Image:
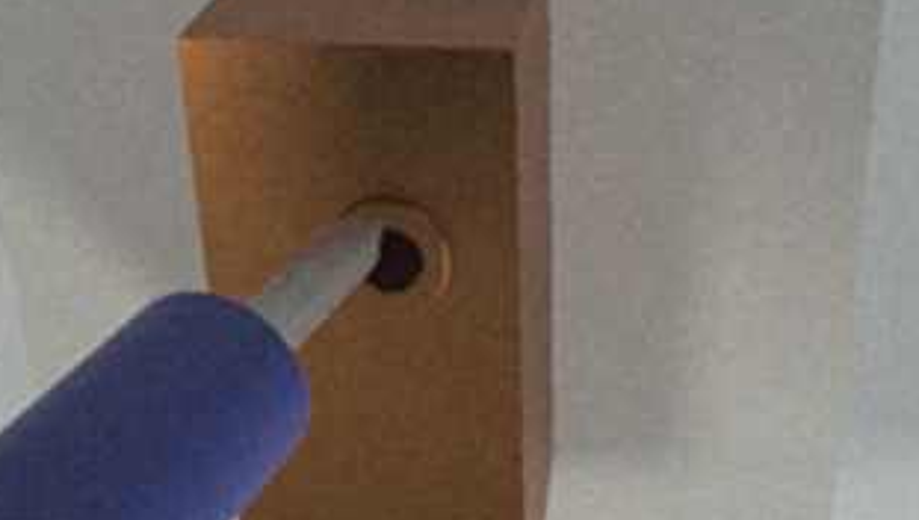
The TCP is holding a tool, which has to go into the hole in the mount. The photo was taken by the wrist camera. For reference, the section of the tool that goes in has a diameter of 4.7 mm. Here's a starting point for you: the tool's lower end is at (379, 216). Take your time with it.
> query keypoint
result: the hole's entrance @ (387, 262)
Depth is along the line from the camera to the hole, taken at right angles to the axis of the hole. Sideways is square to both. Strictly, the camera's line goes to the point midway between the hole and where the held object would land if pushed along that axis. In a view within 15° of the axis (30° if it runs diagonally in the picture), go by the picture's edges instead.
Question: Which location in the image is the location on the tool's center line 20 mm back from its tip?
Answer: (284, 313)
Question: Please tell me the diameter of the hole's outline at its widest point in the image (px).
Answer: 69
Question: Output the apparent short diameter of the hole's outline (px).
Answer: 61
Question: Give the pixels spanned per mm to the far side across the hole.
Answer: 10.6
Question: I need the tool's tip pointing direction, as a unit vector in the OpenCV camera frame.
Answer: [0.22, -0.54, 0.81]
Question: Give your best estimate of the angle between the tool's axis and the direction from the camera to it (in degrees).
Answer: 29.7
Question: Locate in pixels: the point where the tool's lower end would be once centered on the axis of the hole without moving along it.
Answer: (380, 281)
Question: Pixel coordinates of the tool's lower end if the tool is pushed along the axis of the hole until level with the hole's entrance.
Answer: (387, 198)
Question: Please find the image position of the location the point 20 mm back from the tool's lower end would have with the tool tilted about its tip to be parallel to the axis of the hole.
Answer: (338, 316)
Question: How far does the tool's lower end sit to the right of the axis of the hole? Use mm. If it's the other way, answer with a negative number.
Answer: -2.0
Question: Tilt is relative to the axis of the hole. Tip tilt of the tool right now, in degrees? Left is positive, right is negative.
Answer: -10.5°
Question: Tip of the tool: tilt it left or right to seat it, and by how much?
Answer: Left by 10.5°
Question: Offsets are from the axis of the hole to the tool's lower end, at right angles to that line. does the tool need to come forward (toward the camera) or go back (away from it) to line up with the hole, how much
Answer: back, 5.4 mm
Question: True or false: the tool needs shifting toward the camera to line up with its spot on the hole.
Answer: False
